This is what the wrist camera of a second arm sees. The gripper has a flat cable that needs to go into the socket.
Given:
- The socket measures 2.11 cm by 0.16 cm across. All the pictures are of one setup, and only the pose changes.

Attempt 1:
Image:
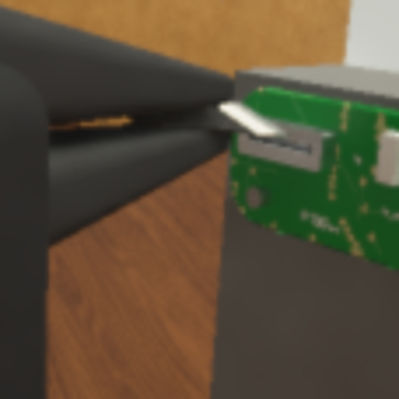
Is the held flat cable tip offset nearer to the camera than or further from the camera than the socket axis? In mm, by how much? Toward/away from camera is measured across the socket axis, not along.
2 mm nearer

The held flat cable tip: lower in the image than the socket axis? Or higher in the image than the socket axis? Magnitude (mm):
6 mm higher

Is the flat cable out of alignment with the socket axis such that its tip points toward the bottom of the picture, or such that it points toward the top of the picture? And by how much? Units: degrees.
8° down

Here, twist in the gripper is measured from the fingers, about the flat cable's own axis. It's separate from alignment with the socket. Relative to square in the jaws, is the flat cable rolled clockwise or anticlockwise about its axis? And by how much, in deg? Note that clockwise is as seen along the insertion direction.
13° clockwise
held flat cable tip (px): (263, 120)
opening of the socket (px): (278, 143)

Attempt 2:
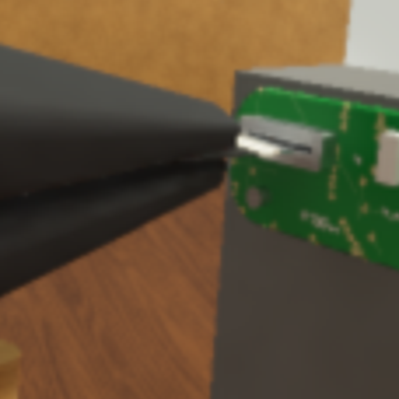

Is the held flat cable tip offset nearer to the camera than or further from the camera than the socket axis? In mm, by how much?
2 mm further

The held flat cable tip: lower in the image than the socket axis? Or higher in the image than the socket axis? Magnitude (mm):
1 mm higher

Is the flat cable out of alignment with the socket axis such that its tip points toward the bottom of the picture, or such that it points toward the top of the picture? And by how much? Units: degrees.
1° down

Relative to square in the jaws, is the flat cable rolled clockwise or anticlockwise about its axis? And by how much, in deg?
18° anticlockwise
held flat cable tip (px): (264, 142)
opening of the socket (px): (278, 143)

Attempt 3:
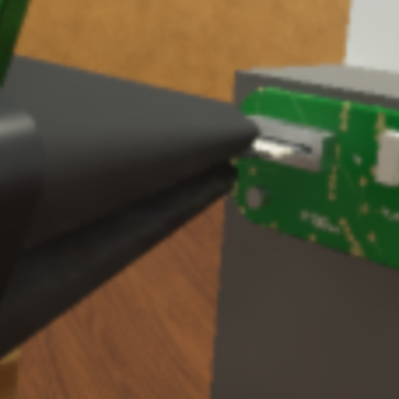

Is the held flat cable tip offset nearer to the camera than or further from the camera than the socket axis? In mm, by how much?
0 mm

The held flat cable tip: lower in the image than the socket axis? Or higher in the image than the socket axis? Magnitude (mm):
0 mm

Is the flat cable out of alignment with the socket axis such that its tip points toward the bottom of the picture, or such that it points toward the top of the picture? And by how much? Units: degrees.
0°

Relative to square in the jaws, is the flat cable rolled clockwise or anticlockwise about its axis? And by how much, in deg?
27° anticlockwise
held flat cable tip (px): (273, 143)
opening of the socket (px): (278, 143)

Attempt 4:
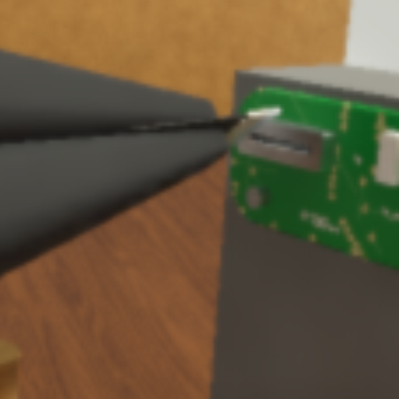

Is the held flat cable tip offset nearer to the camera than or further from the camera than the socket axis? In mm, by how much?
4 mm further

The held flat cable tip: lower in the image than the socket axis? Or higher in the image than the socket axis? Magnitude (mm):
4 mm higher

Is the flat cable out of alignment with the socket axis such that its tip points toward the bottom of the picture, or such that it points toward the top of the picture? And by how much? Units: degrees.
2° up

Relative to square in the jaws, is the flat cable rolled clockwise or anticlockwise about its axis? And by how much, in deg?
0°
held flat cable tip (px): (254, 129)
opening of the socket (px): (278, 143)

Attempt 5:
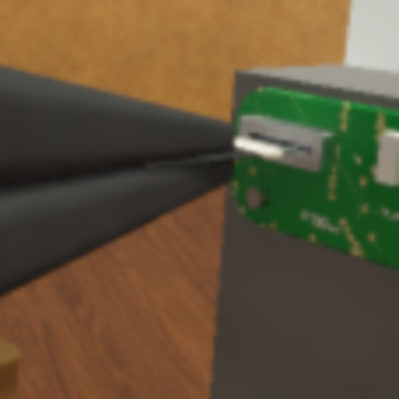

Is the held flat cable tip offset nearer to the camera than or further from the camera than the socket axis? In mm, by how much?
0 mm

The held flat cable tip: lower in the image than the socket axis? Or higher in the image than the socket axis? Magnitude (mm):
0 mm

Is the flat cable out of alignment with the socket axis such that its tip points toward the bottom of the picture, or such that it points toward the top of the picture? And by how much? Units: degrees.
0°

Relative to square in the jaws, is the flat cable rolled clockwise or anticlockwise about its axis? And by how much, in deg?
0°
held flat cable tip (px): (266, 144)
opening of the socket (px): (278, 143)

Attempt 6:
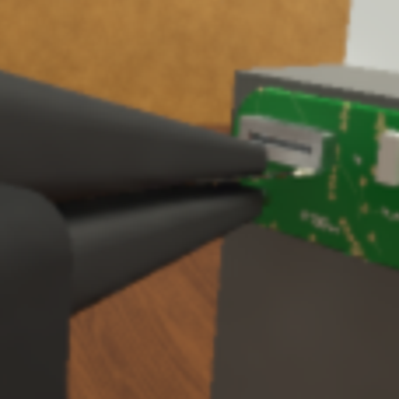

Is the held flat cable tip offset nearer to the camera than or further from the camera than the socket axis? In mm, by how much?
4 mm nearer

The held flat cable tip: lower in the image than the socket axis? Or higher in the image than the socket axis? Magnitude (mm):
8 mm lower

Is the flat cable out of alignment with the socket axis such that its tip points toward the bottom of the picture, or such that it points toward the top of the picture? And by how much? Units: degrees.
1° down

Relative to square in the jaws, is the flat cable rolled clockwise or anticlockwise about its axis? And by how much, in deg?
15° anticlockwise
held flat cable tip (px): (292, 173)
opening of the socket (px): (278, 143)

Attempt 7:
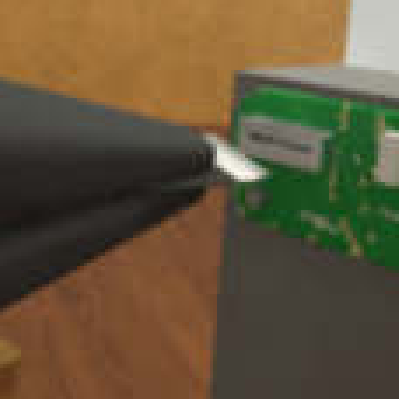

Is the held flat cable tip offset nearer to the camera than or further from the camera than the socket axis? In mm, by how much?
3 mm nearer

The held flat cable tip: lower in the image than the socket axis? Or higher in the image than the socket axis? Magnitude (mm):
2 mm lower

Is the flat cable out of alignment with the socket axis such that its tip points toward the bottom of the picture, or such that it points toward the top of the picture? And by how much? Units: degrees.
1° up

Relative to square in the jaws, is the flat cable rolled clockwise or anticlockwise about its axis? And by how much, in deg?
0°
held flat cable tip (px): (240, 155)
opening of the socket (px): (278, 143)
